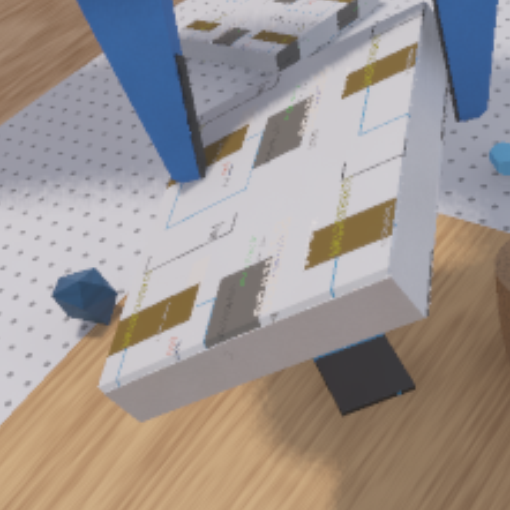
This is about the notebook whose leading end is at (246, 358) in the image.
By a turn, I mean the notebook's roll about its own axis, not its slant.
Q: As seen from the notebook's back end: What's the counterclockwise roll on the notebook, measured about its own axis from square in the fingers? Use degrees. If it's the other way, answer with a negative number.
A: -21

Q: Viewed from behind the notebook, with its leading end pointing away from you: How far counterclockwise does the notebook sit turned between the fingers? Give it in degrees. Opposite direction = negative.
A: -21

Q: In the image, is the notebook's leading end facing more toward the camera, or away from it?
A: toward

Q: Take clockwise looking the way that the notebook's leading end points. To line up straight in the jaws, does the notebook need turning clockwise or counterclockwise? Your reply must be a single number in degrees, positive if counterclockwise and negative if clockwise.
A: 21

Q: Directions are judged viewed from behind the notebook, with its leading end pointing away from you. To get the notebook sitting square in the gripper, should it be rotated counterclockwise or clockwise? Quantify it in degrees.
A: 21 degrees counterclockwise
